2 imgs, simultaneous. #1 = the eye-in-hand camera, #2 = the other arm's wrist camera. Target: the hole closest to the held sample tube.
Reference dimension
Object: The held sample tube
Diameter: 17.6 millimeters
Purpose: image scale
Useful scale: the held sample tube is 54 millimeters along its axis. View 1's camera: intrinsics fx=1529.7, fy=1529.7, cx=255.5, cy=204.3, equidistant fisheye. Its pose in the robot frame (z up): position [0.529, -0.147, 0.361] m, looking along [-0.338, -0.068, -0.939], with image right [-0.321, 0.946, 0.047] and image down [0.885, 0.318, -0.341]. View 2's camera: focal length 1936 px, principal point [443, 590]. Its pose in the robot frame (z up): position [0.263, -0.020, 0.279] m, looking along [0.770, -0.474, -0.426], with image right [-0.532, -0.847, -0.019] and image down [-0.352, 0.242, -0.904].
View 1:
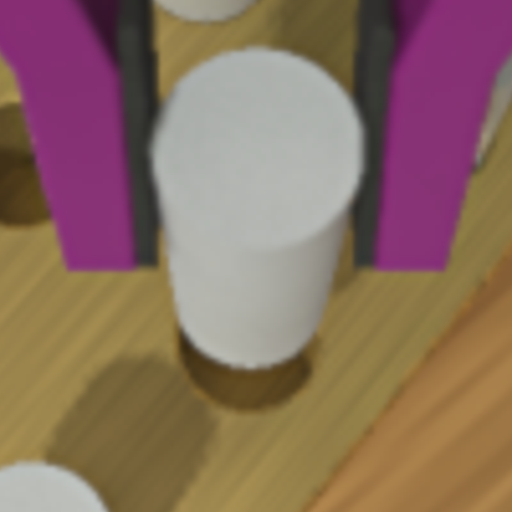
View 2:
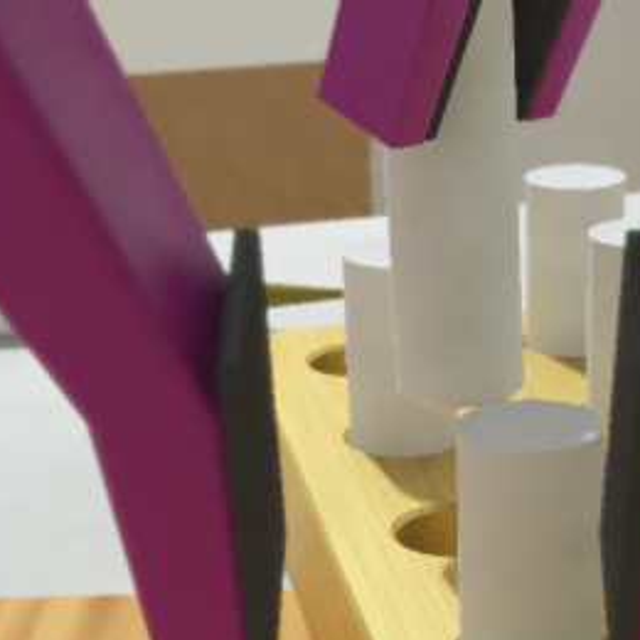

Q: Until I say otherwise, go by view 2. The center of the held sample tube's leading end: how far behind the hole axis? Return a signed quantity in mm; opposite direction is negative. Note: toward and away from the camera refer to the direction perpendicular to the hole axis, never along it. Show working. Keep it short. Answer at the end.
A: View 2: tip at [460, 392], hole at [459, 528]
View 1: tip at [250, 295], hole at [249, 340]
Let g be the gap along the axis, d the offset away from view 2's camera, and s the offset to the right in view 2
s ≈ 0.5 mm
In view 2 it looks 18.9 mm out along the axis: 0.92 g + 0.4 d = 18.9
In view 1 it looks 5.2 mm out along the axis: 0.26 g - 0.72 d + 0.64 s = 5.2
Solving: g = 20.3 mm, d = 0.6 mm
Final answer: 0.6
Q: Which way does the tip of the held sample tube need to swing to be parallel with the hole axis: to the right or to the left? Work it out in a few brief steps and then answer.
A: Tip at [460, 392]
30 mm back along its center line: [451, 173]
If it were straight, that would be at [457, 176]
The difference has a component of 6.1 px to the left
At about 7.56 px/mm, that's 6.1 / 7.56 = 0.8 mm
Its top leans asin(0.8 / 30) = 2° that way, so its tip points to the right
Final answer: left
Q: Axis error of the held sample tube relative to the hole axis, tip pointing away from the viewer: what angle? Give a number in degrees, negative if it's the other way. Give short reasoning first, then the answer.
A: If it were straight, the held sample tube would be seen about 71° from end-on
It's seen about 74° from end-on
Its top leans 74 - 71 = 3° away from the viewer, so its tip points toward the viewer
Final answer: -3
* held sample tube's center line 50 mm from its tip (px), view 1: [256, 163]
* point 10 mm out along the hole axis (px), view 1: [253, 319]
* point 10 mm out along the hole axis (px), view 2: [458, 463]
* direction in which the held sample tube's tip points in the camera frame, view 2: [0.05, 0.93, 0.37]
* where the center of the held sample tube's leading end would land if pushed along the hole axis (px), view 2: [463, 526]
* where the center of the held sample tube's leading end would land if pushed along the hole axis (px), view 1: [243, 339]
